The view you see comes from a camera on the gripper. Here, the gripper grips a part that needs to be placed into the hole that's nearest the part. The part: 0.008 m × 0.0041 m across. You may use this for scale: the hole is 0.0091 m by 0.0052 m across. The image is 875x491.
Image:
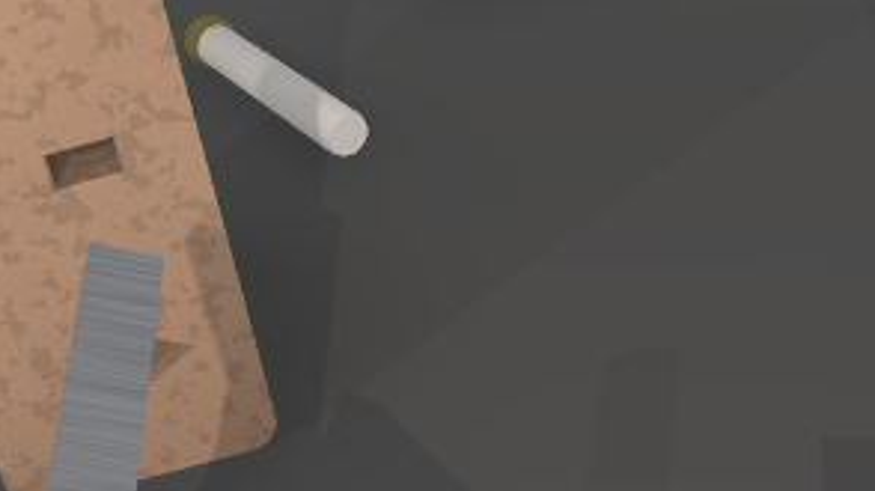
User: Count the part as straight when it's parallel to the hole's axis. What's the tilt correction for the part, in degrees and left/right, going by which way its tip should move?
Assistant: 12° left
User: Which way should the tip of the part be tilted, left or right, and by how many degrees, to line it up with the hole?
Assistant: Left, 12 degrees
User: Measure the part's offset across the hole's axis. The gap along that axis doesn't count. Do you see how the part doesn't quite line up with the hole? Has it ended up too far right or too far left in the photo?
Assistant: It's ended up too far right.
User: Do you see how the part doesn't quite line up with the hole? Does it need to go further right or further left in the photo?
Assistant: It needs to go further left.
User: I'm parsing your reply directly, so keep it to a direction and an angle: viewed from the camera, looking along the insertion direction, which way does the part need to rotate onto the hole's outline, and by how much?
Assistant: counterclockwise 25°
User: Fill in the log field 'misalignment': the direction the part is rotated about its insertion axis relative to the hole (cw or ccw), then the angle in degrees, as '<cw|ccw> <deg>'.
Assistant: cw 25
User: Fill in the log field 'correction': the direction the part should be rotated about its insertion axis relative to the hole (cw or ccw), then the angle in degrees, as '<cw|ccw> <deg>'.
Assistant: ccw 25
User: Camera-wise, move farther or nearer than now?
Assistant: Farther
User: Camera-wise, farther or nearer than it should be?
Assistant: Nearer
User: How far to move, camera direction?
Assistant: 6 mm away from the camera.
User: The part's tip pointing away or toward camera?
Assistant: toward
